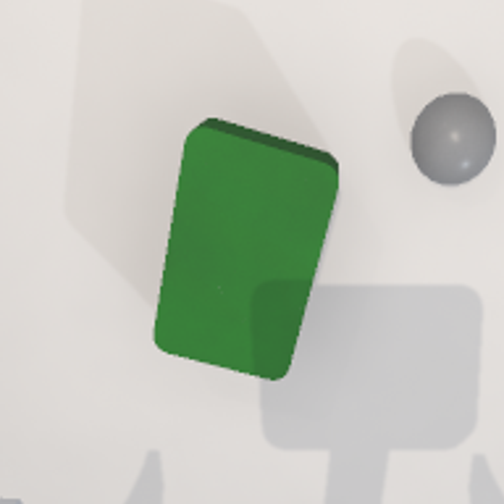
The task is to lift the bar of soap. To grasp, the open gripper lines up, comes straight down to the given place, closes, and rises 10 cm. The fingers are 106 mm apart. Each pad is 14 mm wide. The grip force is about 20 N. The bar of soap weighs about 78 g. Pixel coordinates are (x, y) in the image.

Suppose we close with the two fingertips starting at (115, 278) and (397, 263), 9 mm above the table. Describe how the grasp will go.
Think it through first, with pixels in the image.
Way in: clear.
The fingers overlap it by 15 mm from their tips.
Width at the pads: 57 mm
Once gripped, the pads press on it about 15° from head-on.
Weight: about 78 g
Center of mass: (244, 255), 7 mm horizontally from the middle of where it's gripped
The pads can hold that.
Answer: It's held firmly, and lifts cleanly.
